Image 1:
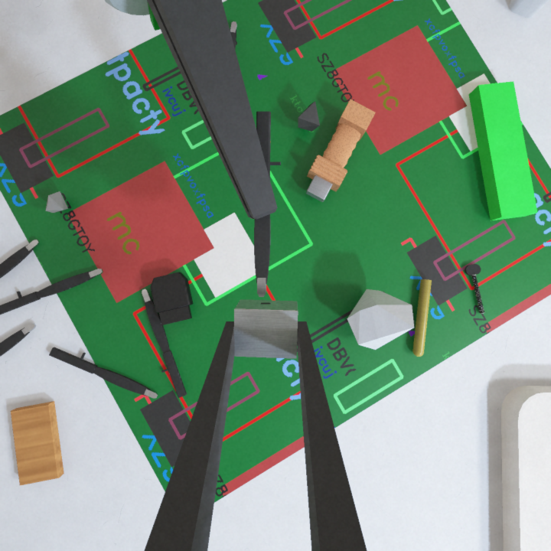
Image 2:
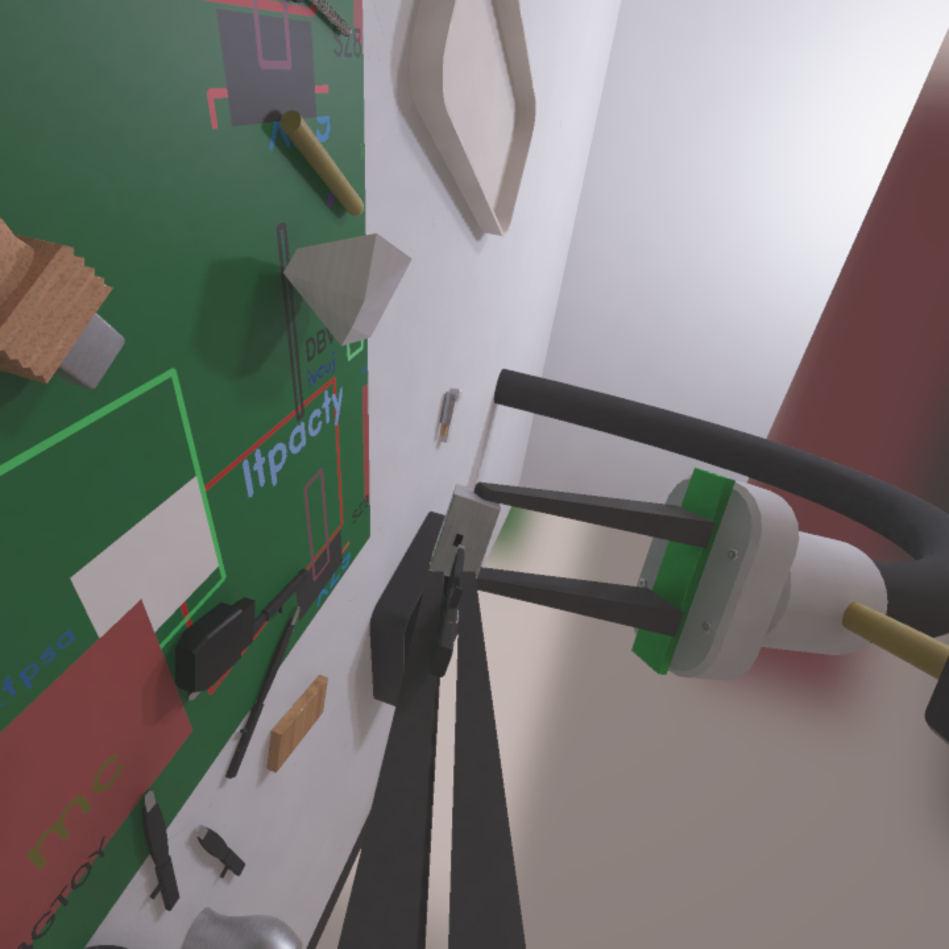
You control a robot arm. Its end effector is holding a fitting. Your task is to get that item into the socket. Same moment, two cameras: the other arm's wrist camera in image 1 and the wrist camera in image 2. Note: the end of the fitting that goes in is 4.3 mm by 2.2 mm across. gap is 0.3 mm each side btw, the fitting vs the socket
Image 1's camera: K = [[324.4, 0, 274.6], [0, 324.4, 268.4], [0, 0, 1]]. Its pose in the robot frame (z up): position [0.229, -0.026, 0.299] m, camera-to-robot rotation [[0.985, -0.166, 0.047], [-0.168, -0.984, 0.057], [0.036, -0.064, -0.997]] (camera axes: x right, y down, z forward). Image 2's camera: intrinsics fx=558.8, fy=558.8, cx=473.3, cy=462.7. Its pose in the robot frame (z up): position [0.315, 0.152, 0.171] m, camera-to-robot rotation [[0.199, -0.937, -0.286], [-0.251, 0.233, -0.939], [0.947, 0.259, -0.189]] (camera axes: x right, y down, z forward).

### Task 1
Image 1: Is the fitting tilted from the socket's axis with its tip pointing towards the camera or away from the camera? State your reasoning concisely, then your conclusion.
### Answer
If it were straight, the fitting would be seen about 76° from end-on
It's seen about 77° from end-on
Its rear end leans 77 - 76 = 1° away from the camera, so its tip points towards the camera
Final answer: towards

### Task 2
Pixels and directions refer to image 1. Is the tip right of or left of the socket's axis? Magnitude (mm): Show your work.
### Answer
Tip at (261, 296), socket at (265, 303)
Gap along the axis ≈ 3.9 mm
Pushed straight in, it lands at (261, 304)
Its miss has a component of 4.1 px left
Scale that way ≈ 1.98 px/mm
Offset = 4.1 / 1.98 = 2.1 mm
Final answer: left, 2.1 mm

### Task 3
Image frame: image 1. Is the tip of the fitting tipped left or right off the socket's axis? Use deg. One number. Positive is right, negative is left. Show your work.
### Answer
Tip at (261, 296)
50 mm back along its center line: (262, 194)
If it were straight, that would be at (262, 194)
The difference has a component of 0.1 px right
At about 2.09 px/mm, that's 0.1 / 2.09 = 0.0 mm
Its rear end leans asin(0.0 / 50) = 0° that way
Final answer: 0

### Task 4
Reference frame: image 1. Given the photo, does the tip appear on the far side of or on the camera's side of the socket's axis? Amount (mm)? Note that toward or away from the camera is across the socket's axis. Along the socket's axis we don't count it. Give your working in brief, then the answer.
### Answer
Image 1: tip at (261, 296), socket at (265, 303)
Image 2: tip at (459, 549), socket at (458, 540)
Let g be the gap along the axis, d the offset away from image 1's camera, and s the offset to the right in image 1
s ≈ -2.1 mm
In image 1 it looks 3.4 mm out along the axis: 0.96 g + 0.27 d = 3.4
In image 2 it looks 0.9 mm across the axis (right is positive): -0.99 d + 0.16 s = 0.9
Solving: g = 3.9 mm, d = -1.2 mm
Final answer: camera's side, 1.2 mm
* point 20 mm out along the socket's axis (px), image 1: (266, 264)
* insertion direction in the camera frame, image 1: [-0.02, 0.99, 0.16]
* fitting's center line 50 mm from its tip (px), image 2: (451, 598)
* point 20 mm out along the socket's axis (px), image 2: (456, 555)
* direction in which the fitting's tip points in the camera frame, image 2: [0.02, -0.11, 0.99]
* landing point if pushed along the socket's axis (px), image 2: (460, 546)

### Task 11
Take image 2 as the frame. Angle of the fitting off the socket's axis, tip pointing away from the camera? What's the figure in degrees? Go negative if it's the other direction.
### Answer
0

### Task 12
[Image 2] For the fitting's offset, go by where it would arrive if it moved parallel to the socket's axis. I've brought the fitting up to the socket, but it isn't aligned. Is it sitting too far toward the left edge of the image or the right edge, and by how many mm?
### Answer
The right edge, 0.9 mm

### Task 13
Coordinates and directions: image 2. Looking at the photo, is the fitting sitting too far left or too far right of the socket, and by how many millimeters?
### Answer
Too far right, 0.9 mm
